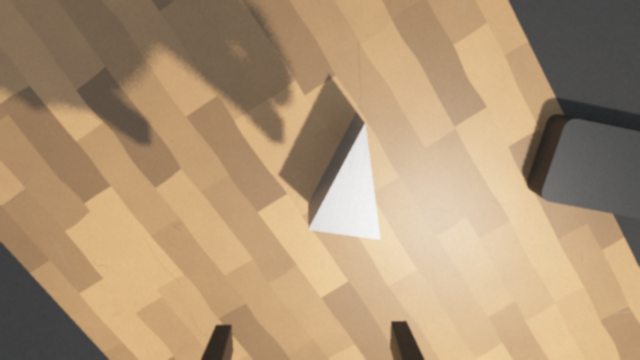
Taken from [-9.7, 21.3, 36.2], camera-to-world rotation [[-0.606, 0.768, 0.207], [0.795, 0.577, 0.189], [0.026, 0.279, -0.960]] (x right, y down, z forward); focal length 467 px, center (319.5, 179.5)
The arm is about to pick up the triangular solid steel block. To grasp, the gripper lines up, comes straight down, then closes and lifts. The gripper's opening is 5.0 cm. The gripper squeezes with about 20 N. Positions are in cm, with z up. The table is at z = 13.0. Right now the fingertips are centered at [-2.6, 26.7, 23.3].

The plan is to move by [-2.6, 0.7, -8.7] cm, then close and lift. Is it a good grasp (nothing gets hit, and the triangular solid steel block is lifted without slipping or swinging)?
Yes

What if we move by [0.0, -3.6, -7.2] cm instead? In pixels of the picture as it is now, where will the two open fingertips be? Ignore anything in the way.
[190, 200] and [301, 198]

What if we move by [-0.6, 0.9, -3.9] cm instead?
[275, 279] and [400, 277]
